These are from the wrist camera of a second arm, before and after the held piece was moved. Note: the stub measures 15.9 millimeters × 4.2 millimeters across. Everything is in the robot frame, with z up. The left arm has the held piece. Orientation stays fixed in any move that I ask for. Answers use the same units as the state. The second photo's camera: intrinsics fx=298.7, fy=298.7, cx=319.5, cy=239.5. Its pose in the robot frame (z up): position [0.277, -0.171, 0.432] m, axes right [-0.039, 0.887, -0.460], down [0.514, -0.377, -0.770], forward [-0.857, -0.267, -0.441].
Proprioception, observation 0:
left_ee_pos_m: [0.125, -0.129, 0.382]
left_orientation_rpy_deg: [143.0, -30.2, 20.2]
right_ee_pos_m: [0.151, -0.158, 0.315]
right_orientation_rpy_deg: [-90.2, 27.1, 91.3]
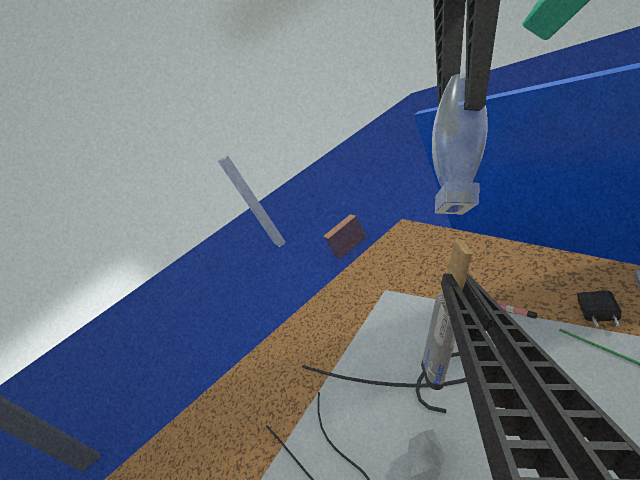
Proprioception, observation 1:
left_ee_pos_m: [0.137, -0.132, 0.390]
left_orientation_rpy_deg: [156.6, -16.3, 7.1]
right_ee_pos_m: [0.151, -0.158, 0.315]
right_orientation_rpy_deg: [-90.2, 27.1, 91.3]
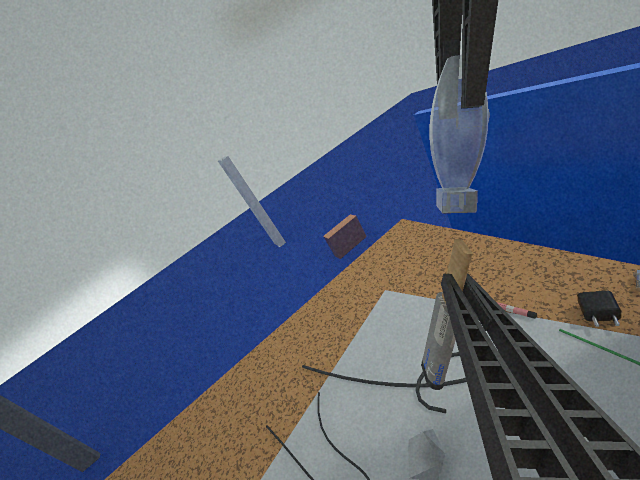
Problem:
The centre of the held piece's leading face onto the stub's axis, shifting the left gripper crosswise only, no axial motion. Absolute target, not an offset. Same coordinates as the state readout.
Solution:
[0.137, -0.125, 0.386]
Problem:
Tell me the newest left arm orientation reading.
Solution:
[156.6, -16.3, 7.1]
